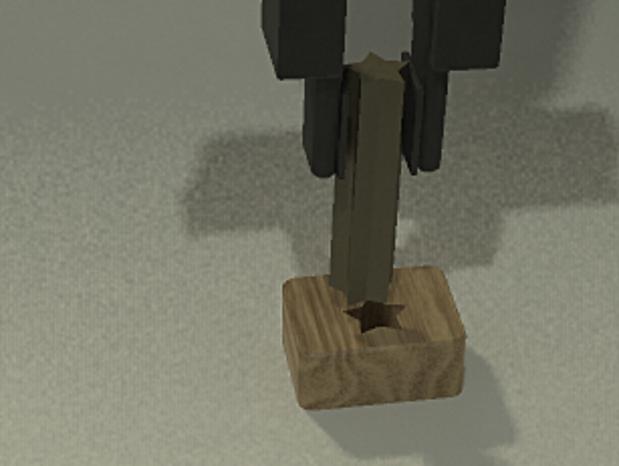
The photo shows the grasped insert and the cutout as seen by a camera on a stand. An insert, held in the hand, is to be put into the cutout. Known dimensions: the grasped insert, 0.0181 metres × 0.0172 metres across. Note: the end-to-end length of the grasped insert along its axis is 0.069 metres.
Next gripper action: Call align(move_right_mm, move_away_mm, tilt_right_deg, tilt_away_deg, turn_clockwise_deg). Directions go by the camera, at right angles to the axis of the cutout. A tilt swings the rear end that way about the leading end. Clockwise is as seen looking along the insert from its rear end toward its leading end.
align(4.2, 1.1, -2, -2, 0)
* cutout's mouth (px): (376, 314)
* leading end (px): (362, 289)
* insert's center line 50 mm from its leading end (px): (373, 132)
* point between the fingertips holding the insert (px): (370, 157)
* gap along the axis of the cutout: 9.5 mm
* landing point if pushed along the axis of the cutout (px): (361, 316)
